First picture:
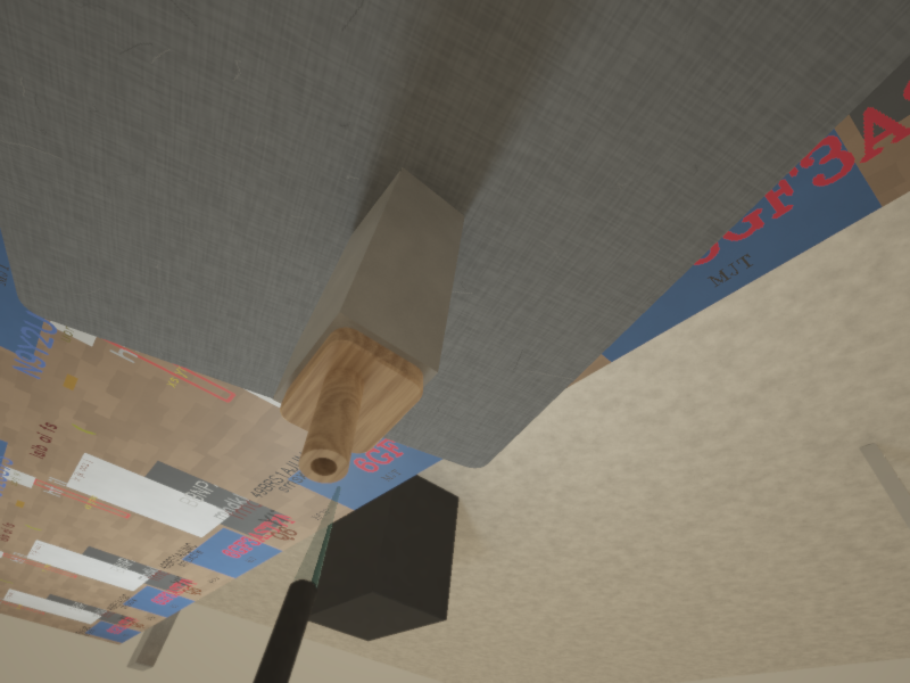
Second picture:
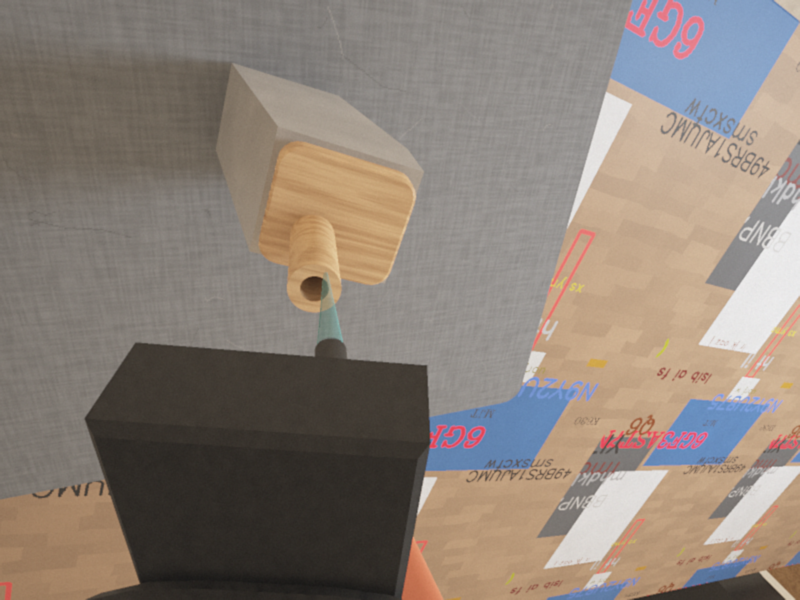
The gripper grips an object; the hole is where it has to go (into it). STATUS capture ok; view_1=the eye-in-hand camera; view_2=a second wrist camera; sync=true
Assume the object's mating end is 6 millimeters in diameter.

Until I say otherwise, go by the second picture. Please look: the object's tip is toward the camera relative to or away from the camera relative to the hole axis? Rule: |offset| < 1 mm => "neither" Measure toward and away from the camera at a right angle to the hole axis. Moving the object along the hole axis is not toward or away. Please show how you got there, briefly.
The second picture: tip at (325, 274), hole at (314, 288)
The first picture: tip at (339, 487), hole at (323, 466)
Let g be the gap along the axis, d the offset away from the second picture's camera, and s the offset to the right in the second picture
s ≈ 3.2 mm
In the second picture it looks -3.9 mm out along the axis: 0.45 g + 0.89 d - 0.02 s = -3.9
In the first picture it looks 5.1 mm out along the axis: 0.75 g - 0.04 d + 0.66 s = 5.1
Solving: g = 3.7 mm, d = -6.2 mm
So: Toward
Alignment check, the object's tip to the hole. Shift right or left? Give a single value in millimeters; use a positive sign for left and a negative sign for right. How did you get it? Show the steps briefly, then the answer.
Tip at (325, 274), hole at (314, 288)
Gap along the axis ≈ 3.6 mm
Pushed straight in, it lands at (325, 268)
Its miss has a component of 11.8 px right
Scale that way ≈ 3.68 px/mm
Offset = 11.8 / 3.68 = 3.2 mm
So: 3.2
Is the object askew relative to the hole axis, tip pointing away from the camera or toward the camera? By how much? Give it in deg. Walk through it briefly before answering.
Tip at (325, 274)
30 mm back along its center line: (330, 344)
If it were straight, that would be at (330, 332)
The difference has a component of 12.9 px away from the camera
At about 3.85 px/mm, that's 12.9 / 3.85 = 3.4 mm
Its rear end leans asin(3.4 / 30) = 7° that way, so its tip points toward the camera
So: Toward, 7 degrees
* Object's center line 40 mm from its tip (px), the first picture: (291, 622)
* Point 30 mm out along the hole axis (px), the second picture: (316, 347)
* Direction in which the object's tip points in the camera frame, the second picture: [-0.16, -0.57, 0.80]
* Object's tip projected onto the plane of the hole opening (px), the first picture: (341, 478)
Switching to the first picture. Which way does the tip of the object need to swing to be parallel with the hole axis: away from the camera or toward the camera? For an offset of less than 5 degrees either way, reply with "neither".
neither
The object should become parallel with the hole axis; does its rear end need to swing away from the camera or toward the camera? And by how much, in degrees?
Away, 1 degree
